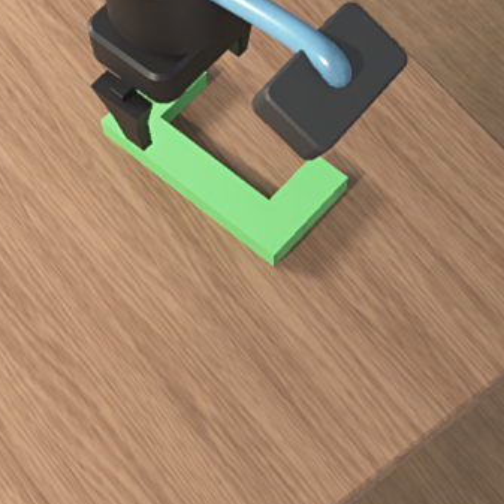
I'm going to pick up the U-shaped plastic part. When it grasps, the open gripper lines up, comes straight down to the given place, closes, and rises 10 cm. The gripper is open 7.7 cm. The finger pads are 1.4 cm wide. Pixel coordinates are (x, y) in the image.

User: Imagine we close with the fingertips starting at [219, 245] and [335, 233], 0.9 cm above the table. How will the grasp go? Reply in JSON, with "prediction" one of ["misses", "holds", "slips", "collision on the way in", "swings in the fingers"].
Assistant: {"prediction": "slips"}
